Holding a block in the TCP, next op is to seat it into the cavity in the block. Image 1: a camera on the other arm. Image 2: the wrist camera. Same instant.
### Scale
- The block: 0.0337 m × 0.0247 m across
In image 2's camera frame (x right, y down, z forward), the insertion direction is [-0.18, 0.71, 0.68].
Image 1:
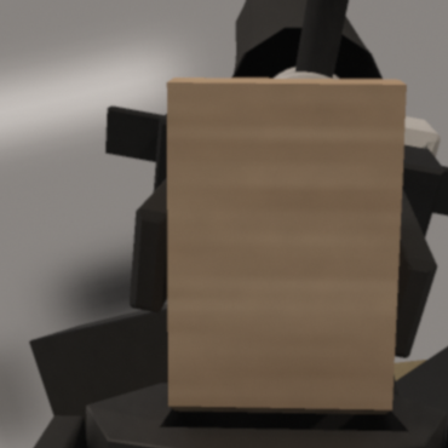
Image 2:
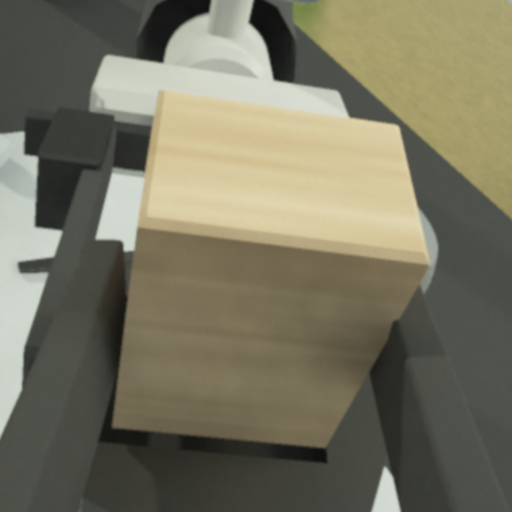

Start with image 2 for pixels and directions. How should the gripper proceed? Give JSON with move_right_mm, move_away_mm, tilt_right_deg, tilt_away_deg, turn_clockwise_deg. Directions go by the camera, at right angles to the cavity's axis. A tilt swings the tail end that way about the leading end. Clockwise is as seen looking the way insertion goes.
{"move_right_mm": -0.7, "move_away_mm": 0.2, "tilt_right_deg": 0, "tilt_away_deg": 0, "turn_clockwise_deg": 0}
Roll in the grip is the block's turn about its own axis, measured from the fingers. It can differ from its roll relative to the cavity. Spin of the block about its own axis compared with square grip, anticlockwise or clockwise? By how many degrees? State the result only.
Anticlockwise, 1°
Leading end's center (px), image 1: [278, 397]
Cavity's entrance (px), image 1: [281, 409]
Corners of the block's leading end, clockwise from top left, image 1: [192, 384], [362, 387], [384, 414], [175, 410]
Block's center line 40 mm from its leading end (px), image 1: [283, 153]
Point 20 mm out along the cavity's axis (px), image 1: [284, 290]
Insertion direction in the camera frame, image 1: [-0.01, 0.99, 0.15]
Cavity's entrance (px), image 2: [216, 373]
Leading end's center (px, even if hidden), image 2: [222, 370]
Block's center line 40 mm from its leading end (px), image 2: [271, 210]
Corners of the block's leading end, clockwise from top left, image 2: [135, 304], [309, 324], [317, 444], [118, 425]
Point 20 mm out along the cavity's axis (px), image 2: [237, 304]
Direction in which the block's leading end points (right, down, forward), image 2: [-0.18, 0.71, 0.68]
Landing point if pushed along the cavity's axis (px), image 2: [220, 376]
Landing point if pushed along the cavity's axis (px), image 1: [278, 408]
